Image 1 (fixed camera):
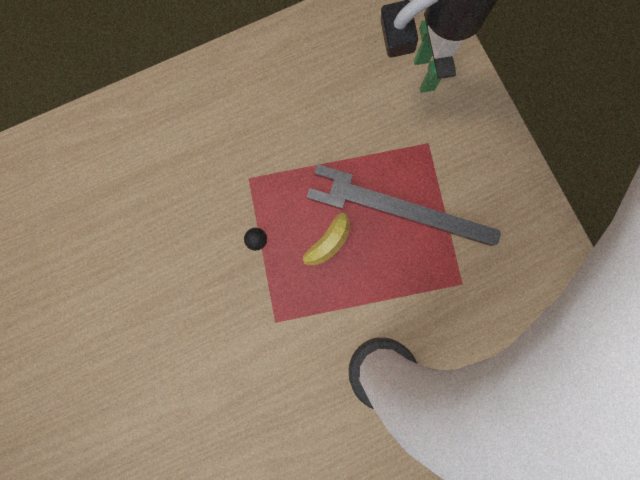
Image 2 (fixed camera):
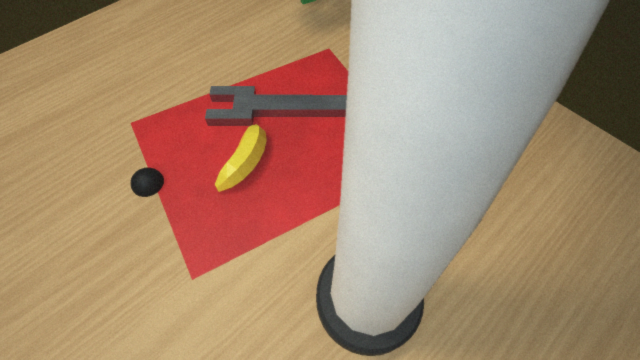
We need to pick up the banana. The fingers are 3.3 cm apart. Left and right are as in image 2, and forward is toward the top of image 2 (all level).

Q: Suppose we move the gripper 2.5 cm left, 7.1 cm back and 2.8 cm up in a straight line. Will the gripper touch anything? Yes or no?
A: No
